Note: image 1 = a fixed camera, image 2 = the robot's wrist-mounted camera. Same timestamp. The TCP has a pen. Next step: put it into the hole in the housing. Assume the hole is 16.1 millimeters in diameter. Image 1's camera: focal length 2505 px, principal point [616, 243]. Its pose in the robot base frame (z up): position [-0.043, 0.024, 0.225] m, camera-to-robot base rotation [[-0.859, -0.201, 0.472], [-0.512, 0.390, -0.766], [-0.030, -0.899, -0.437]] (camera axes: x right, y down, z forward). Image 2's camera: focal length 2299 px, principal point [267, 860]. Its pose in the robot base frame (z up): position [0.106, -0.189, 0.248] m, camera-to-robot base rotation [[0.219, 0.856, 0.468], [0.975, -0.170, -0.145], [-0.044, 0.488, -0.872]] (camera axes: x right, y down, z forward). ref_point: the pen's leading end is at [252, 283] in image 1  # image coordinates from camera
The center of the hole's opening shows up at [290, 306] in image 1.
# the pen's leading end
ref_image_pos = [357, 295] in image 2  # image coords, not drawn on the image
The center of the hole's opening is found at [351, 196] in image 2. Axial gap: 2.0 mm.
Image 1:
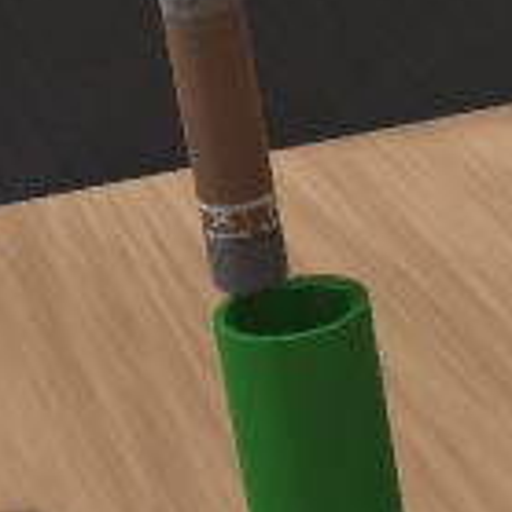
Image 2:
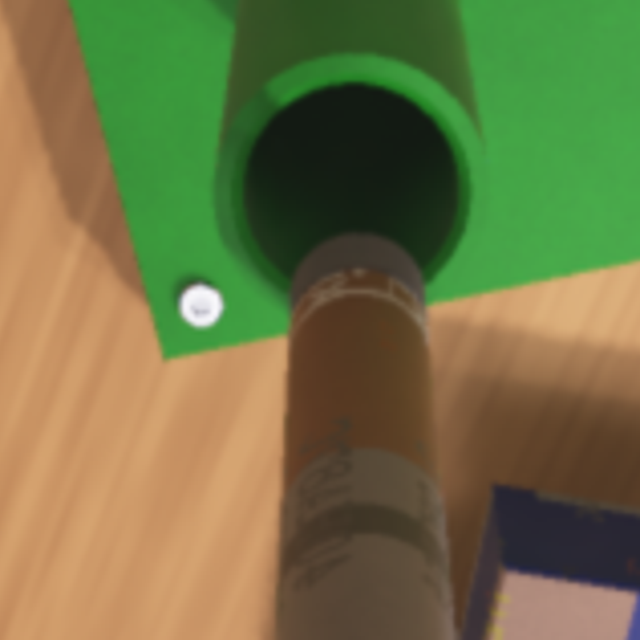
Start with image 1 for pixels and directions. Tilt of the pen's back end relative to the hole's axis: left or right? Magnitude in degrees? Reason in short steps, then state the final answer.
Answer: Leading end at [252, 283]
30 mm back along its center line: [213, 68]
If it were straight, that would be at [213, 68]
The difference has a component of 0.0 px right
At about 8.03 px/mm, that's 0.0 / 8.03 = 0.0 mm
Its back end leans asin(0.0 / 30) = 0° that way
So: 0 degrees
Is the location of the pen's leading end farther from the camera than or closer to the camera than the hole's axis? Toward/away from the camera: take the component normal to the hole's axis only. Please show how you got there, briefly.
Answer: Image 1: leading end at [252, 283], hole at [290, 306]
Image 2: leading end at [357, 295], hole at [351, 196]
Let g be the gap along the axis, d the offset away from image 1's camera, and s the offset to the right in image 1
s ≈ -4.3 mm
In image 1 it looks 3.9 mm out along the axis: 0.92 g + 0.4 d = 3.9
In image 2 it looks 7.0 mm out along the axis: 0.31 g + 0.76 d - 0.57 s = 7.0
Solving: g = 2.0 mm, d = 5.2 mm
So: farther
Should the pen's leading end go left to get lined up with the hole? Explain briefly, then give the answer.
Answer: Leading end at [252, 283], hole at [290, 306]
Gap along the axis ≈ 2.0 mm
Pushed straight in, it lands at [254, 296]
Its miss has a component of 33.7 px left
Scale that way ≈ 7.76 px/mm
Offset = 33.7 / 7.76 = 4.3 mm
So: no
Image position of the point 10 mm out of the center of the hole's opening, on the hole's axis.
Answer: [278, 236]
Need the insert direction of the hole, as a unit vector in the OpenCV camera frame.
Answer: [0.10, 0.91, 0.39]
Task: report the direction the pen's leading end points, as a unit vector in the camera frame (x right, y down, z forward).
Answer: [0.10, 0.91, 0.39]
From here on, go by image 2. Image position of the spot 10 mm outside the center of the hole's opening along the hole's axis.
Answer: [351, 243]
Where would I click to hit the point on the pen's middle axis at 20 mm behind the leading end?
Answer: [359, 402]
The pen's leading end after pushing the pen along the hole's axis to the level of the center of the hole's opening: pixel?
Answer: [357, 285]
